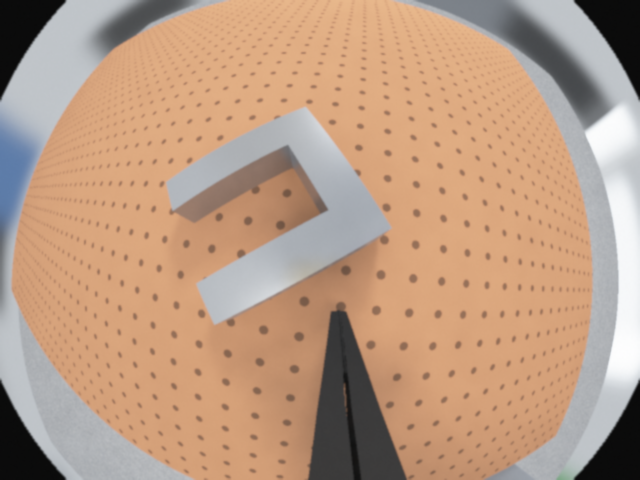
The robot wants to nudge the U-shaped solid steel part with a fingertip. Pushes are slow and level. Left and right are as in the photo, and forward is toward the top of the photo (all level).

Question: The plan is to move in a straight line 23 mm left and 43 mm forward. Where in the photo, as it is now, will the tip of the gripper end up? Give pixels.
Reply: (295, 236)

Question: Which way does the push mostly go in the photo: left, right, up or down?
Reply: up

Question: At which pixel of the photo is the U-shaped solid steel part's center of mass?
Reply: (276, 201)

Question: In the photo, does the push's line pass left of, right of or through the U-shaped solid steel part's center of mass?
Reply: Through it

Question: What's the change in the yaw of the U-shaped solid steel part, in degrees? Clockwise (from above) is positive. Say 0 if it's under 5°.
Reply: 0
